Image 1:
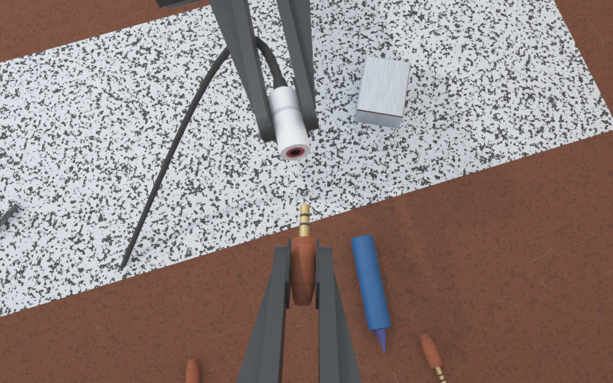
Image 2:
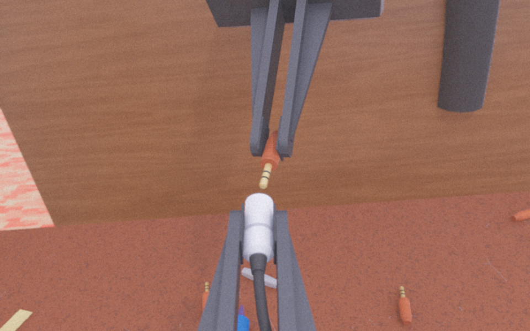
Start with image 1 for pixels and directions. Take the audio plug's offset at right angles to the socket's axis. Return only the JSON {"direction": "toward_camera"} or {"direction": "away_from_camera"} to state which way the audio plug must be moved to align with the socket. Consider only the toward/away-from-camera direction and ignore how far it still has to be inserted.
{"direction": "toward_camera"}
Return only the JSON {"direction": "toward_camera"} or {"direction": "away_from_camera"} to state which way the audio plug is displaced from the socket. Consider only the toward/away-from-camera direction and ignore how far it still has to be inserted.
{"direction": "away_from_camera"}
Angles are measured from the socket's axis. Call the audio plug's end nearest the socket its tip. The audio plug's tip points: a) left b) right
b
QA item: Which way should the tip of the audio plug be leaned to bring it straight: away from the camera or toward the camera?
The tip should be leaned 6° toward the camera.
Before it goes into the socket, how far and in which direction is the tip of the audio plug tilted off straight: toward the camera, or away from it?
6° away from the camera
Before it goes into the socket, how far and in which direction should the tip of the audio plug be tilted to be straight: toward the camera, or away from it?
6° toward the camera
